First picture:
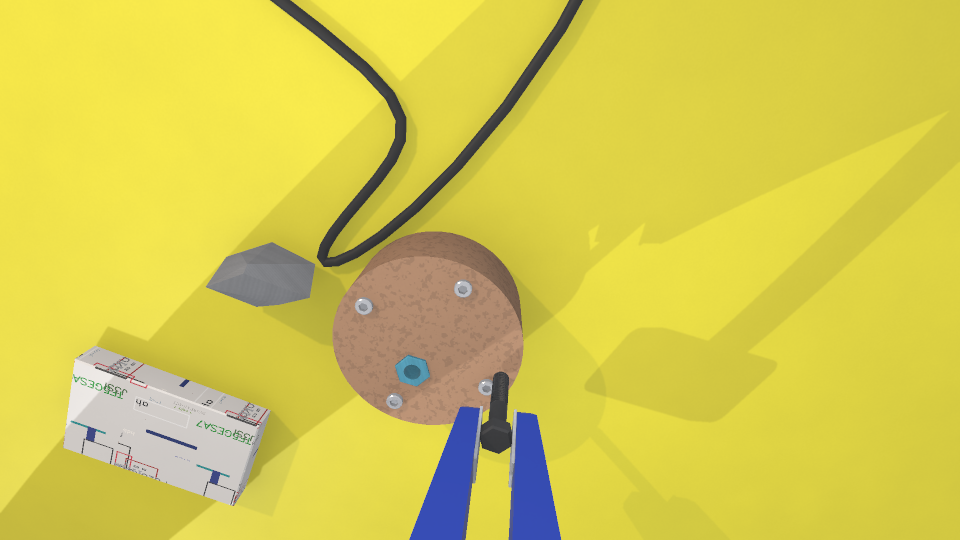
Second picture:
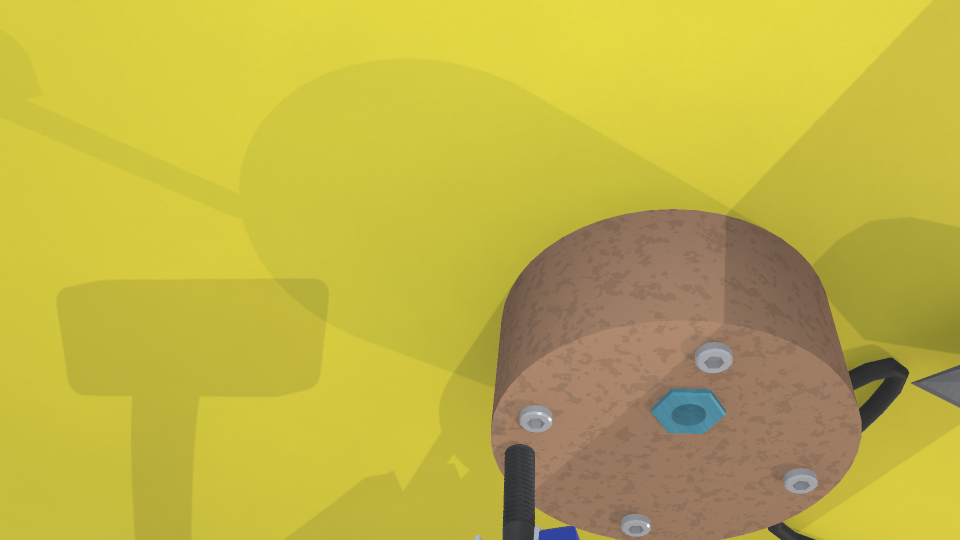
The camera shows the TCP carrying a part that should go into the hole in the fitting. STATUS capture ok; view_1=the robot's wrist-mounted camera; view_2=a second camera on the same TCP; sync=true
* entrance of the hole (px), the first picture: (412, 372)
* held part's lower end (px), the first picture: (501, 378)
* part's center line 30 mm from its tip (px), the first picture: (496, 433)
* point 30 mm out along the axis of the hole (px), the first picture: (395, 425)
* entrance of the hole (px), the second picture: (688, 415)
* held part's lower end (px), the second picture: (519, 452)
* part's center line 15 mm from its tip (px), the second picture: (518, 520)
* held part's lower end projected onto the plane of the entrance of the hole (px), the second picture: (520, 443)
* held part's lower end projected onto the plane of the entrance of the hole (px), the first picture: (501, 374)
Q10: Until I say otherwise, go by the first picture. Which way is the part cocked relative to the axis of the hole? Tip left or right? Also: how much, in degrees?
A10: right, 3°
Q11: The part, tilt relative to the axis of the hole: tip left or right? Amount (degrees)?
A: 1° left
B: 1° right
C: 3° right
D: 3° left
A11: C
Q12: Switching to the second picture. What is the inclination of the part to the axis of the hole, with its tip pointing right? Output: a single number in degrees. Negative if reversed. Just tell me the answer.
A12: -2
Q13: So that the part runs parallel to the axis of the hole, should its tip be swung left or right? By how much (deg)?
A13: right, 2°
